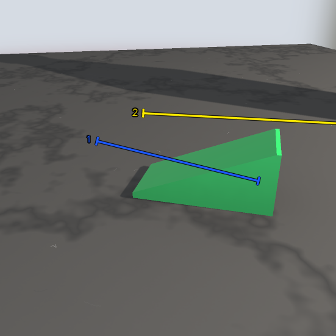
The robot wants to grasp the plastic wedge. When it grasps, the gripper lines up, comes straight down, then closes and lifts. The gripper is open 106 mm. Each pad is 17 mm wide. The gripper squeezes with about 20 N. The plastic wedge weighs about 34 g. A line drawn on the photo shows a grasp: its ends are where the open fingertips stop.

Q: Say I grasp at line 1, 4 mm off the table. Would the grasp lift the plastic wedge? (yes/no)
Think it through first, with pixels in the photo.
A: Open fingertips: (97, 141) and (258, 180)
Way in: a finger hits the plastic wedge at (272, 130).
Answer: no
